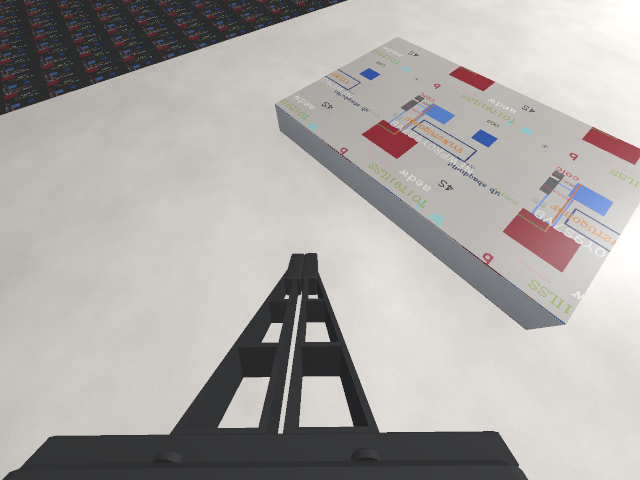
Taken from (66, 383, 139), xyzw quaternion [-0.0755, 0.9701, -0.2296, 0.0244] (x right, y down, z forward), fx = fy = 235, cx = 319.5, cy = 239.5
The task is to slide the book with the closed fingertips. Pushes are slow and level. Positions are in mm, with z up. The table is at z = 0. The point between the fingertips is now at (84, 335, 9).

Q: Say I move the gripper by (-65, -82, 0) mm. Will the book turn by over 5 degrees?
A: No.
